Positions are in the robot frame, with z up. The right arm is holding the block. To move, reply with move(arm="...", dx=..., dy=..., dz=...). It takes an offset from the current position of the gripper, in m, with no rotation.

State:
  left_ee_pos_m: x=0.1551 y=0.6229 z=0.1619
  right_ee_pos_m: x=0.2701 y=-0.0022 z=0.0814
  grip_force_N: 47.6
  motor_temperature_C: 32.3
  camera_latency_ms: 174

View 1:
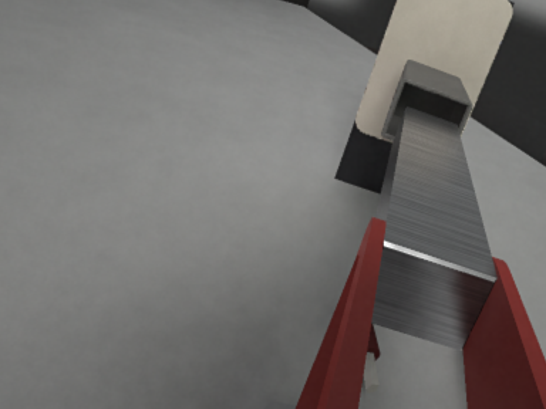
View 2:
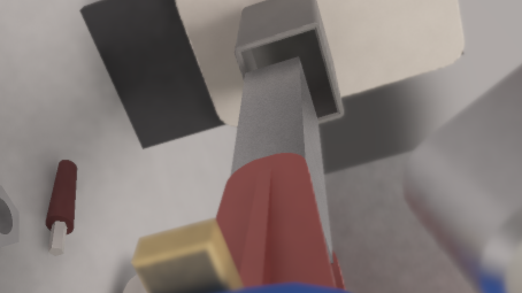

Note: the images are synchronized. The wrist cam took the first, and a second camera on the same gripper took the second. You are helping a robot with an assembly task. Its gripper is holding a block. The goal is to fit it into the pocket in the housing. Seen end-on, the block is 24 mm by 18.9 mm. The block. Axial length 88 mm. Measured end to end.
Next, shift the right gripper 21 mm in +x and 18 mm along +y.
move(arm="right", dx=0.0210, dy=0.0180, dz=0.0000)
